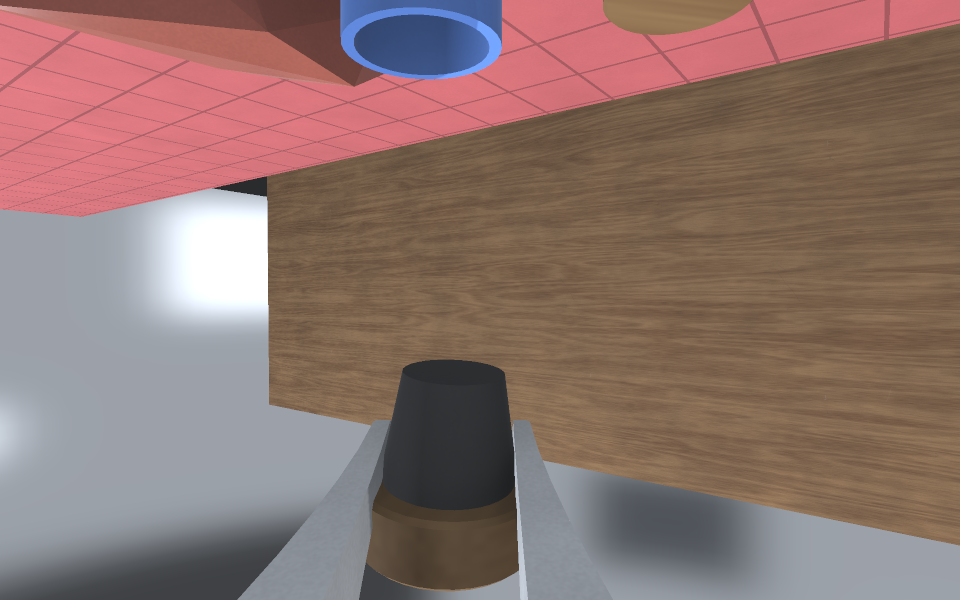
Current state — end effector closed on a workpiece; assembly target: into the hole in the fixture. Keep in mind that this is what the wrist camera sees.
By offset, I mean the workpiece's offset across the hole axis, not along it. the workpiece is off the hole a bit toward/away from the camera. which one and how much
toward, 1.0 mm
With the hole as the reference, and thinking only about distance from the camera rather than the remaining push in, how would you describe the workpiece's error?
Closer to the camera than the target
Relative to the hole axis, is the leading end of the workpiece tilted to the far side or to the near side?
Near side
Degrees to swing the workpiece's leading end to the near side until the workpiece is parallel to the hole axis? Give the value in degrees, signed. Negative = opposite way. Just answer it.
-6.1
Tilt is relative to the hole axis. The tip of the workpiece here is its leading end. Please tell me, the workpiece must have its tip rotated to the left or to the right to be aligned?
To the left.
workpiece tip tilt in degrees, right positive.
2.7
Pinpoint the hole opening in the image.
[422, 48]
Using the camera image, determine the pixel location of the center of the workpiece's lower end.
[453, 371]
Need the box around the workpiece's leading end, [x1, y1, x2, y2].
[402, 359, 504, 385]
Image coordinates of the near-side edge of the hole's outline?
[420, 14]
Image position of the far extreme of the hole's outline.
[424, 75]
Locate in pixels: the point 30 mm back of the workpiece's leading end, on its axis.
[447, 511]
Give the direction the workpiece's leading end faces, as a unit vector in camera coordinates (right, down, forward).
[0.05, -0.99, -0.12]
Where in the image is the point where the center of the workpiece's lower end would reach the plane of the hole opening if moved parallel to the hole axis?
[452, 47]
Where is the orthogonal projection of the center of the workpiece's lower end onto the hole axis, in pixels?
[423, 370]
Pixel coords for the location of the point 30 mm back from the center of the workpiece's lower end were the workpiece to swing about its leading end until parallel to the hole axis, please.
[454, 518]
